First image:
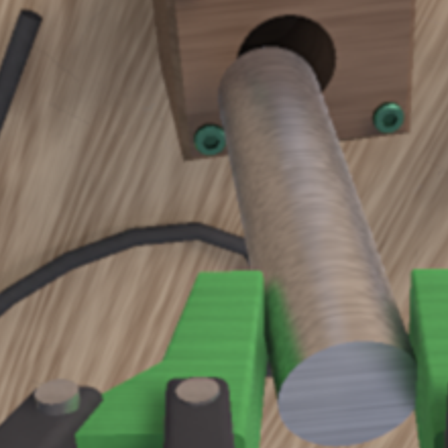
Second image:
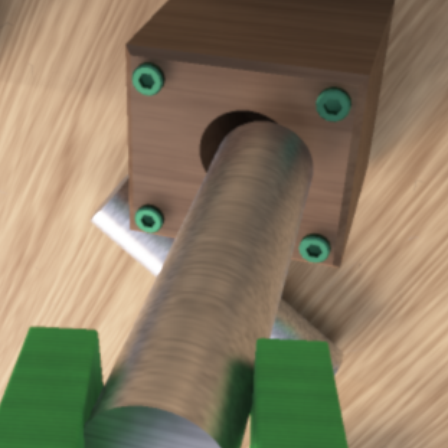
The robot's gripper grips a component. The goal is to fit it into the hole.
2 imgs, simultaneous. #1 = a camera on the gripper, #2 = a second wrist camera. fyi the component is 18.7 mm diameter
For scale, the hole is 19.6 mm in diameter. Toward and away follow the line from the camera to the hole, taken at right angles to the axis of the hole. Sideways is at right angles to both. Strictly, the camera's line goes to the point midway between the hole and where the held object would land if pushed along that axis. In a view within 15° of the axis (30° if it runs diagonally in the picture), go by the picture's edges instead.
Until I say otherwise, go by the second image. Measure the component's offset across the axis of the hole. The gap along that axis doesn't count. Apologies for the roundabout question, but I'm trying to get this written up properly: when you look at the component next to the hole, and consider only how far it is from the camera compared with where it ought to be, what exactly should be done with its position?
Move it farther from the camera

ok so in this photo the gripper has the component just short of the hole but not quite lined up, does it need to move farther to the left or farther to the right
farther to the left

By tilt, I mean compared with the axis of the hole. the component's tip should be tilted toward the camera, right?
yes

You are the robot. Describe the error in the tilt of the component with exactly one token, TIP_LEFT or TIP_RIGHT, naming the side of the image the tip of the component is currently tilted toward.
TIP_LEFT

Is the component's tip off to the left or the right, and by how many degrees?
The left, 2°

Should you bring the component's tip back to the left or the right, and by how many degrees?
The right, 2°
